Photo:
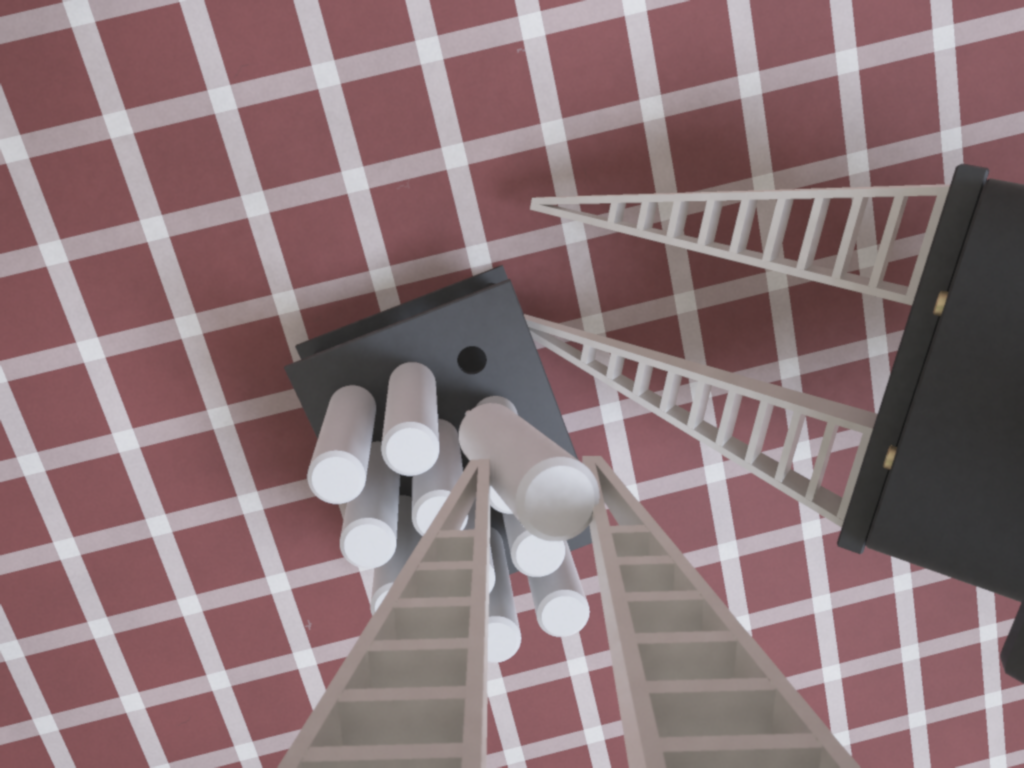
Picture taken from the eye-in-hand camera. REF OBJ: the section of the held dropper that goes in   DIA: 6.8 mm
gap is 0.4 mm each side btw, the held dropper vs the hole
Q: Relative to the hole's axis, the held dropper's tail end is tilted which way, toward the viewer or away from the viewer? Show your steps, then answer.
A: Tip at (468, 413)
50 mm back along its center line: (525, 468)
If it were straight, that would be at (485, 516)
The difference has a component of 37.4 px toward the viewer
At about 5.95 px/mm, that's 37.4 / 5.95 = 6.3 mm
Its tail end leans asin(6.3 / 50) = 7° that way, so its tip points away from the viewer
=> toward
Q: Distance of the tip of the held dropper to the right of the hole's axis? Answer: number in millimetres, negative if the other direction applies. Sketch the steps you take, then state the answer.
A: Tip at (468, 413), hole at (471, 360)
Gap along the axis ≈ 43.7 mm
Pushed straight in, it lands at (460, 359)
Its miss has a component of 11.5 px to the left
Scale that way ≈ 3.94 px/mm
Offset = 11.5 / 3.94 = 2.9 mm
=> -2.9
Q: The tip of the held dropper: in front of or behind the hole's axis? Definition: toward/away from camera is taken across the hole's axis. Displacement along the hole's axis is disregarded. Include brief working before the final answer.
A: Tip at (468, 413), hole at (471, 360)
Gap along the axis ≈ 43.7 mm
Pushed straight in, it lands at (460, 359)
Its miss has a component of 3.3 px toward the viewer
Scale that way ≈ 3.8 px/mm
Offset = 3.3 / 3.8 = 0.9 mm
=> in front
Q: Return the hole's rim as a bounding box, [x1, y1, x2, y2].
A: [457, 345, 486, 374]
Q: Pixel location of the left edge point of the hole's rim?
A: (457, 362)
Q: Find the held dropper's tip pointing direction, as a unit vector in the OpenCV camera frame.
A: [-0.22, -0.14, 0.97]
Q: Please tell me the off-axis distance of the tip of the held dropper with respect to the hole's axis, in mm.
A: 3.0
